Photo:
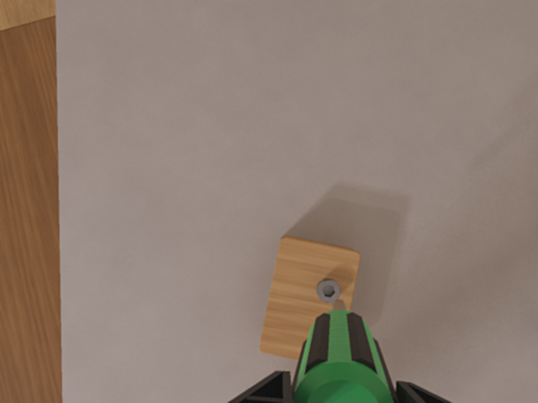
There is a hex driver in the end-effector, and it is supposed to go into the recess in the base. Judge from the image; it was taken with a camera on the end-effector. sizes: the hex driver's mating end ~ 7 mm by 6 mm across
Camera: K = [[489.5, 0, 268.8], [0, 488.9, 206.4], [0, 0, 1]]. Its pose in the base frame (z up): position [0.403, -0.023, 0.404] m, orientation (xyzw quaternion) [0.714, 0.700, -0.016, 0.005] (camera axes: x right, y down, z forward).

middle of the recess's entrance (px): x=328, y=291
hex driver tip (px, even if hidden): x=338, y=304
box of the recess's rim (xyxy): [322, 285, 334, 297]
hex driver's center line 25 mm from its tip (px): x=339, y=314
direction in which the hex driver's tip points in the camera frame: [0.13, 0.03, 0.99]
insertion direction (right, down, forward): [0.03, 0.02, 1.00]
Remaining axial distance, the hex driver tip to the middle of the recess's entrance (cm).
Unclear when looking along the axis: roughly 3.00 to 6.20 cm. A side view would settle it.
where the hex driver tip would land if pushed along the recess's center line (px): x=330, y=290
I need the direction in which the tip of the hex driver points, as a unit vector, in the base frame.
[0.02, 0.10, -0.99]
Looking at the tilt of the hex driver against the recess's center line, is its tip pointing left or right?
right
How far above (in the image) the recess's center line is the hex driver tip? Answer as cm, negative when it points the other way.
0.08
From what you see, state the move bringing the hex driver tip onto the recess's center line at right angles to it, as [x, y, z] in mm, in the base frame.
[0.7, -0.7, 0.0]
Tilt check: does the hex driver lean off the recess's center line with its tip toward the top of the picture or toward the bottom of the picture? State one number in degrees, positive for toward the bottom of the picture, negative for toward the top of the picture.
1
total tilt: 6 degrees
